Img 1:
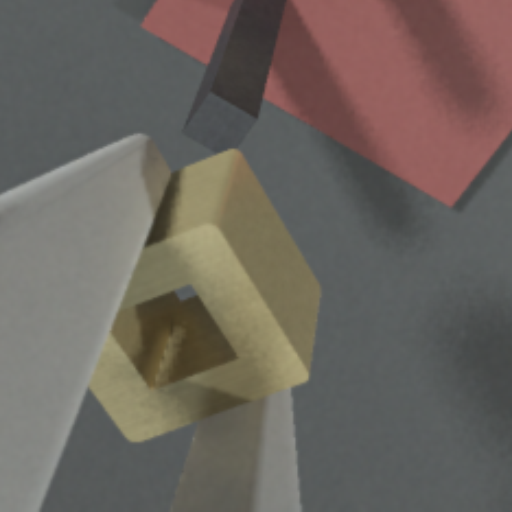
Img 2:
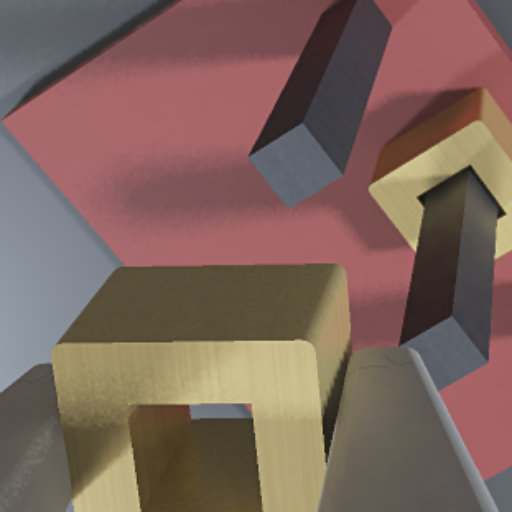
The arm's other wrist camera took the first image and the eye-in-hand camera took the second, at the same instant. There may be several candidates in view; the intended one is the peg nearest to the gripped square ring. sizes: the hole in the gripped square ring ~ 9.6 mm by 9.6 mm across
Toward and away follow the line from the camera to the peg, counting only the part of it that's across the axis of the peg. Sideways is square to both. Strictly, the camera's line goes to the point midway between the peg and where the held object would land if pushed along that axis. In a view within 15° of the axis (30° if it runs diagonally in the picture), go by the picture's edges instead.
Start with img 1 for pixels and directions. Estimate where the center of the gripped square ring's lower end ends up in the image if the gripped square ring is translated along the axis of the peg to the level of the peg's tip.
(238, 111)
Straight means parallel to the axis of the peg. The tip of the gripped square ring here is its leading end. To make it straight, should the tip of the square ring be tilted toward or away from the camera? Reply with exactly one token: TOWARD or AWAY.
AWAY
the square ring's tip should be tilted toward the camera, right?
no
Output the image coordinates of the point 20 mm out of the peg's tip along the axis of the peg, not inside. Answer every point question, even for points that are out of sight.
(195, 202)
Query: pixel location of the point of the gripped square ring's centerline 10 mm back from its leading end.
(178, 315)
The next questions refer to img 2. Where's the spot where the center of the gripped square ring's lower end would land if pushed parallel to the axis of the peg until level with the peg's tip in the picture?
(306, 194)
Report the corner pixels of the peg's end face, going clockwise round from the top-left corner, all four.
(247, 157), (302, 122), (343, 175), (288, 209)
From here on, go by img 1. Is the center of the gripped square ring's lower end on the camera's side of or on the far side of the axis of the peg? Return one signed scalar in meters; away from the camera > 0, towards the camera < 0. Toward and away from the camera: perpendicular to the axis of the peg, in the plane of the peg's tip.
-0.0030
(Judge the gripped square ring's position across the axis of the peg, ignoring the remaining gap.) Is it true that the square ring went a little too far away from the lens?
No
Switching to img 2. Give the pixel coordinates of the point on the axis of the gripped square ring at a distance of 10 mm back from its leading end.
(207, 435)
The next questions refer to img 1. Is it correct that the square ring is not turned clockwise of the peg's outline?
No
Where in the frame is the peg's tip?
(219, 126)
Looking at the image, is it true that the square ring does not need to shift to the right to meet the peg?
Yes
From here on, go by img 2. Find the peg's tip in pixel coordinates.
(295, 166)
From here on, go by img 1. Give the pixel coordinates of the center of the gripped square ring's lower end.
(198, 252)
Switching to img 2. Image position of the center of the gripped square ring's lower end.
(239, 369)
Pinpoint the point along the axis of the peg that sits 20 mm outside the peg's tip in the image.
(258, 254)
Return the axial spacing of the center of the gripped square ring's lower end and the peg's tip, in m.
0.0343 m
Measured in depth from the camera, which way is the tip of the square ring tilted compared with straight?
Away from the camera
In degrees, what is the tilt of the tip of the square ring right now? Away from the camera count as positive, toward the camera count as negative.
+2.3°
